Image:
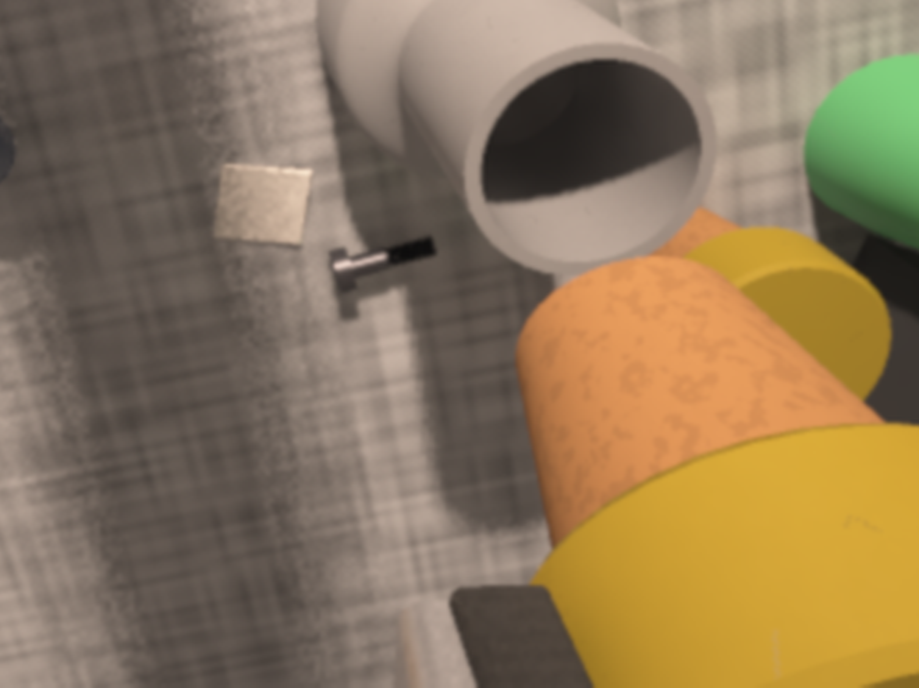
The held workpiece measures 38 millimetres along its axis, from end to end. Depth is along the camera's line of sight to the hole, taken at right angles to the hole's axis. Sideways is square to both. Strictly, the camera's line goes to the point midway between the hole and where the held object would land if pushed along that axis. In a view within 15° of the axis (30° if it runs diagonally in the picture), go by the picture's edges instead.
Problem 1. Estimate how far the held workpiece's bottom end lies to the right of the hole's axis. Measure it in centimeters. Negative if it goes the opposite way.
-0.98
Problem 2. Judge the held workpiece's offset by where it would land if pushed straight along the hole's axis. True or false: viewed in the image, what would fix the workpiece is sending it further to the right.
True
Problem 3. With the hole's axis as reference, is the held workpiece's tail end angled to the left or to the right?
Left
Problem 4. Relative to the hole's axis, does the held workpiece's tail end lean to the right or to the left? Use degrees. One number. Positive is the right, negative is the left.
-7
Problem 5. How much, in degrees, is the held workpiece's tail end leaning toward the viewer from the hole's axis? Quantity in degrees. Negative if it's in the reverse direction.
-9
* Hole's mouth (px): [590, 163]
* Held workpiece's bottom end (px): [629, 344]
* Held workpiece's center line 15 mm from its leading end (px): [708, 483]
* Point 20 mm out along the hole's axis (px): [668, 242]
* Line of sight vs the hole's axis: 34 degrees
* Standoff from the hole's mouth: 3.30 cm
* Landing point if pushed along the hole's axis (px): [512, 189]
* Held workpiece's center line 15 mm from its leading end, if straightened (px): [714, 457]
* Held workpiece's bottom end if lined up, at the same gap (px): [736, 310]
